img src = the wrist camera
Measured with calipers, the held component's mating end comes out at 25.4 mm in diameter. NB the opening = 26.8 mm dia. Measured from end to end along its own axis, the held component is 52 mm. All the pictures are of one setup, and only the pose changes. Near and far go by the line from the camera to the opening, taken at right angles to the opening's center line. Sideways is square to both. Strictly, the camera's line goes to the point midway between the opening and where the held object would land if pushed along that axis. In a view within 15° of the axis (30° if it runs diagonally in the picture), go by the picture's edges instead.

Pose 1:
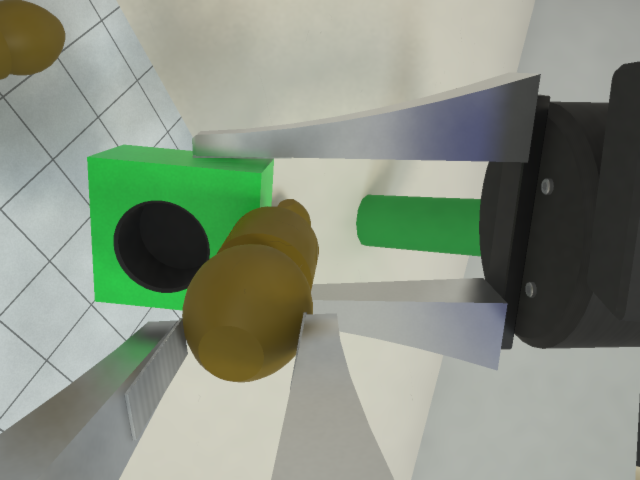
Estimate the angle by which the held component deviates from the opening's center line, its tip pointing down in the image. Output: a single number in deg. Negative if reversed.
-5

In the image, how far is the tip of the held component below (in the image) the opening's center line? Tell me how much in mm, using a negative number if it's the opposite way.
-2.2

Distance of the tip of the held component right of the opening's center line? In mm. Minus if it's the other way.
34.0
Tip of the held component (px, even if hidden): [274, 247]
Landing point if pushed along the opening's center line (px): [276, 242]
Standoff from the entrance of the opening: 3.9 mm

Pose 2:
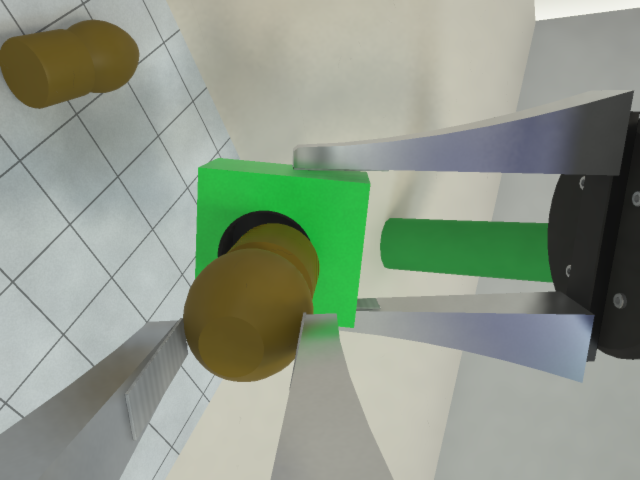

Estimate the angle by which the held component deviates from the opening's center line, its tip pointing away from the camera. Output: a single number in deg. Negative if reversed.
-1

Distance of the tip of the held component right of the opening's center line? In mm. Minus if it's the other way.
3.6
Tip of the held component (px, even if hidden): [275, 265]
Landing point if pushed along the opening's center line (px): [278, 259]
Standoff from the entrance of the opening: 5.9 mm
